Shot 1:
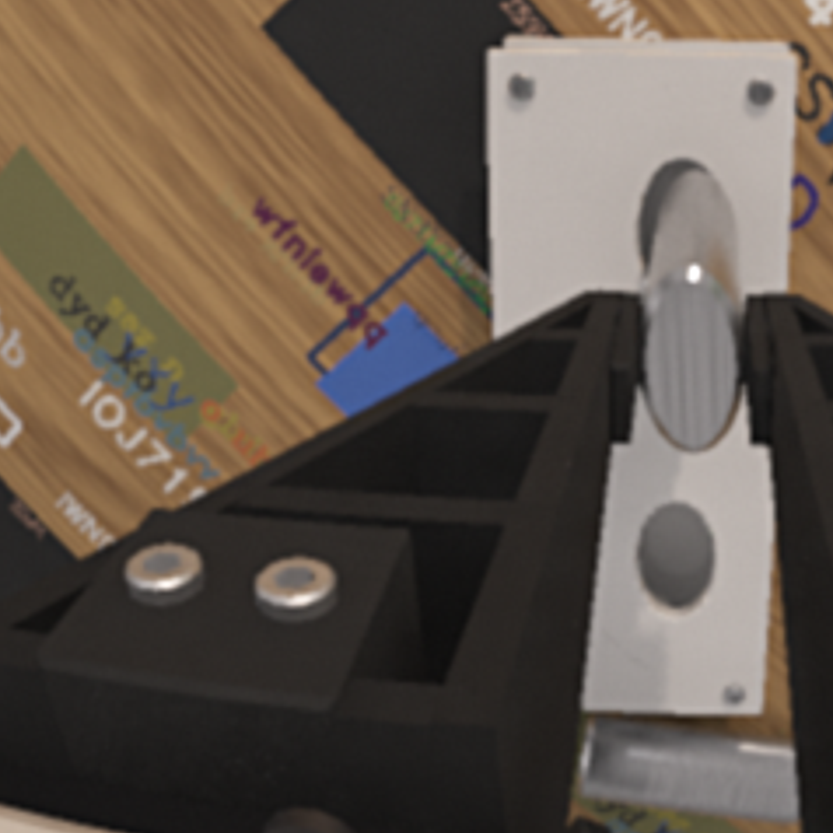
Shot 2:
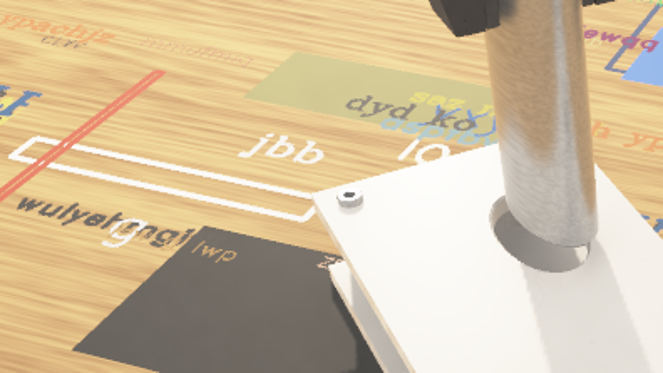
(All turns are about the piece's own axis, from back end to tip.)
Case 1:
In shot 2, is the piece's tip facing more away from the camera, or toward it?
Away
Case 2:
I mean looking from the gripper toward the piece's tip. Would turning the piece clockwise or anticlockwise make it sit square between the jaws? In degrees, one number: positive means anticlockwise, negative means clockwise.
-3
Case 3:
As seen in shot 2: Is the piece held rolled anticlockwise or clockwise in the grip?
Anticlockwise
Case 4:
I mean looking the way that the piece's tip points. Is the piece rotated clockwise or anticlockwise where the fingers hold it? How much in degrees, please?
Anticlockwise, 3°
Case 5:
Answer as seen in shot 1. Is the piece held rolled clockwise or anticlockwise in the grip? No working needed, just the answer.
Anticlockwise
